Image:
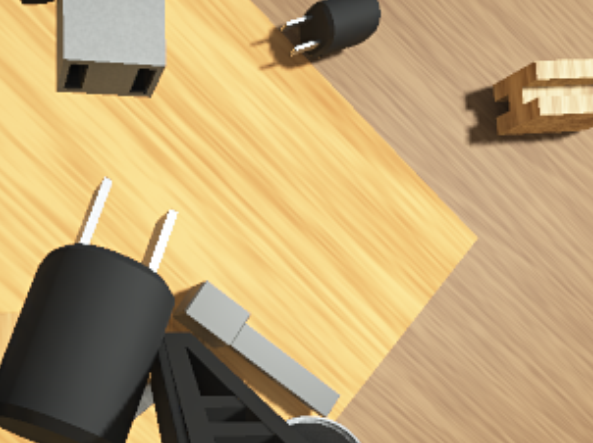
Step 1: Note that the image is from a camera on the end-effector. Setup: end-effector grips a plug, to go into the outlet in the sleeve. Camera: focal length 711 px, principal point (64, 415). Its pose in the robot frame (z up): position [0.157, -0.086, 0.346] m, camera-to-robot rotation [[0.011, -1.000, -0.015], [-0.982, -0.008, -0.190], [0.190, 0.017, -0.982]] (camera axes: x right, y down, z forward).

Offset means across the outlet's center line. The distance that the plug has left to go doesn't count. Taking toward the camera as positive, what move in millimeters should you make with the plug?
-4.8 mm

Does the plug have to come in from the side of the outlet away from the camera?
No

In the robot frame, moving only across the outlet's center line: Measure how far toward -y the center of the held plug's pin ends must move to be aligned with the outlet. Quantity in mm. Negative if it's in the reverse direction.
-2.9

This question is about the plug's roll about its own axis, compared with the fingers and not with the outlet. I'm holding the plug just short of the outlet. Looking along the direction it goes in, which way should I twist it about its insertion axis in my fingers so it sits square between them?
Counterclockwise

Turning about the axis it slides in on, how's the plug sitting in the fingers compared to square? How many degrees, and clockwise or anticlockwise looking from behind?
16 degrees clockwise

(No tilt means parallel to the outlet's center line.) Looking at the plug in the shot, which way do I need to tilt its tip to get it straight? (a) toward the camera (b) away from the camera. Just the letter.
a

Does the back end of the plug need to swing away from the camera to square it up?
Yes

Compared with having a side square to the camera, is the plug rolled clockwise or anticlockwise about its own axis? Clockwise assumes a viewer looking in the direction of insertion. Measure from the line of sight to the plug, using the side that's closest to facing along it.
Clockwise

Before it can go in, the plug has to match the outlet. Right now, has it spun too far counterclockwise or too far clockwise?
clockwise

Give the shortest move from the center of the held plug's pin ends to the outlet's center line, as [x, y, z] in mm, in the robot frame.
[-0.6, 2.9, -5.8]

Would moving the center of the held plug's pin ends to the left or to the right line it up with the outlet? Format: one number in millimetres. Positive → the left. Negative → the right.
4.4

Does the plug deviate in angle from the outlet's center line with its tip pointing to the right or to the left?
Right
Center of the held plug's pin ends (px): (135, 200)
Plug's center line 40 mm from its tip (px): (58, 409)
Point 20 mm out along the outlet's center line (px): (111, 182)
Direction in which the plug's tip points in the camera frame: [0.34, -0.93, 0.15]
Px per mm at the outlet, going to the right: 5.4
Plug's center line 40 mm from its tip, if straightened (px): (140, 425)
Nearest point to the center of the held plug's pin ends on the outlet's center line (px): (111, 211)
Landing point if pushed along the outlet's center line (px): (133, 63)
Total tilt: 21 deg
